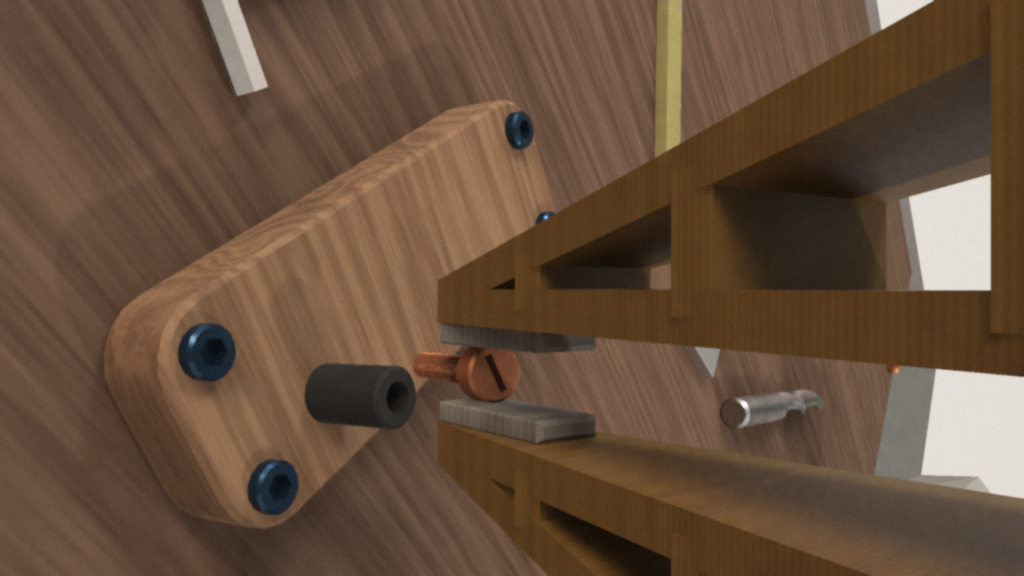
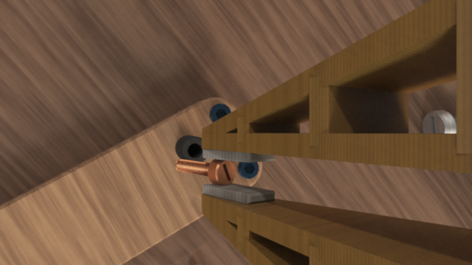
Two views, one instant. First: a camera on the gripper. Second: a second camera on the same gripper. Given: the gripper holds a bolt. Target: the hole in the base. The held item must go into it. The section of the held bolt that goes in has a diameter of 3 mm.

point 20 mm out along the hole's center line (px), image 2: [212, 157]
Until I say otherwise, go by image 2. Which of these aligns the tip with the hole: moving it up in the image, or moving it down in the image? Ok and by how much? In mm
up, 3.3 mm
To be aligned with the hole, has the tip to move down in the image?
no
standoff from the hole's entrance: 0.8 mm
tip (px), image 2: [180, 165]
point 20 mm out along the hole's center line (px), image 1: [553, 407]
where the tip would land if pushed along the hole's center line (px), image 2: [179, 164]
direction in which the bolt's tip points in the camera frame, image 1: [-0.49, 0.03, 0.87]
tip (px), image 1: [424, 364]
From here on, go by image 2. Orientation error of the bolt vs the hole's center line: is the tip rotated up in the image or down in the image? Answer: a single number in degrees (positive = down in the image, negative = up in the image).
-1
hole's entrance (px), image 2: [195, 150]
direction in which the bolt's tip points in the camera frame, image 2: [-0.67, -0.03, 0.74]
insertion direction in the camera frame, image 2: [-0.27, -0.02, 0.96]
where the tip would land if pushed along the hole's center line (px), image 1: [419, 364]
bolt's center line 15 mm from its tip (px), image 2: [220, 171]
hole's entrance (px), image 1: [397, 397]
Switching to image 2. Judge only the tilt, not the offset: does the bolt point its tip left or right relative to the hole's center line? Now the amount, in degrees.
left, 26°
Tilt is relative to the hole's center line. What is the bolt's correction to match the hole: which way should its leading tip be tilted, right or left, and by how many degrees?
Right, 26 degrees
